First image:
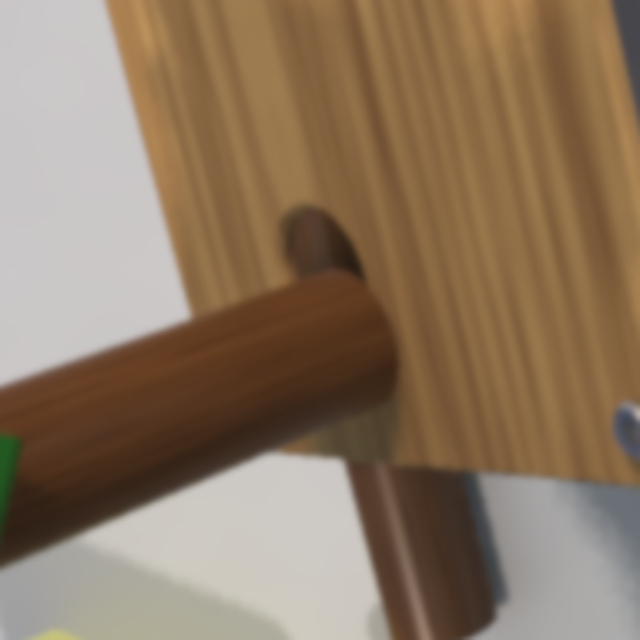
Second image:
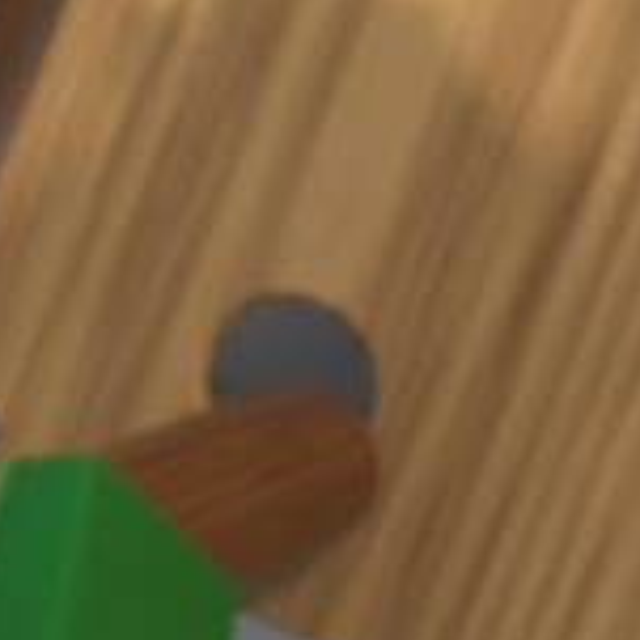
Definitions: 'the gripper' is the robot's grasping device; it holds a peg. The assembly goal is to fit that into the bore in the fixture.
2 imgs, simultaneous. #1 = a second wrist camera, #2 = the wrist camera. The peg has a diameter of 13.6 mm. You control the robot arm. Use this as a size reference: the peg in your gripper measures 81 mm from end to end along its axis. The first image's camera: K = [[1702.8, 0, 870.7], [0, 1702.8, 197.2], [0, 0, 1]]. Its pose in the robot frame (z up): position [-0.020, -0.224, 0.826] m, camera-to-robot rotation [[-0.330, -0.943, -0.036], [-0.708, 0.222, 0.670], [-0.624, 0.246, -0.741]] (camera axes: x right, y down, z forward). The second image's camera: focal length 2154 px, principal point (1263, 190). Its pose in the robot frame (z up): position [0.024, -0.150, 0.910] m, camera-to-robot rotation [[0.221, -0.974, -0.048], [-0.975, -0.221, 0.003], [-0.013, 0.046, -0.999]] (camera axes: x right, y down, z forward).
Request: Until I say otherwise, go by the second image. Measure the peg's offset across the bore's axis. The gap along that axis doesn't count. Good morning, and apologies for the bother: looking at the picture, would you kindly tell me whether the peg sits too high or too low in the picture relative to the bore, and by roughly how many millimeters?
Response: Too low, by 6 mm

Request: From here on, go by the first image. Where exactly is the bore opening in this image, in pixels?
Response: (322, 279)

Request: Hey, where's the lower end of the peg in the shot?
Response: (352, 338)

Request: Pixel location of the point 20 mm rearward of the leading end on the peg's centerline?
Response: (156, 415)

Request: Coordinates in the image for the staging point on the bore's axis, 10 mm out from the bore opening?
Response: (226, 311)

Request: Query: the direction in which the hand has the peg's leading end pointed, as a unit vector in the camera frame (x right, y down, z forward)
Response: [0.60, -0.26, 0.76]

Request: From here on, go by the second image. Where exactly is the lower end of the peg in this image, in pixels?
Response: (294, 467)

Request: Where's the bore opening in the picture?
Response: (284, 385)

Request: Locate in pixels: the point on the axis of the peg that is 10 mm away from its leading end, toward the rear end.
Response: (234, 494)

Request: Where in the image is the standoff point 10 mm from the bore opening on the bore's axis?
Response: (222, 403)

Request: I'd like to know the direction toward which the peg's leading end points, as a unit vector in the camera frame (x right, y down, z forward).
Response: [-0.01, -0.07, 1.00]

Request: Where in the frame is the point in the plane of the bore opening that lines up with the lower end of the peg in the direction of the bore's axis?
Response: (296, 466)

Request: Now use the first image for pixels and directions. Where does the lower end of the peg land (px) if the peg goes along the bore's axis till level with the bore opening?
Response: (355, 337)

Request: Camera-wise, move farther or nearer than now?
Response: Farther
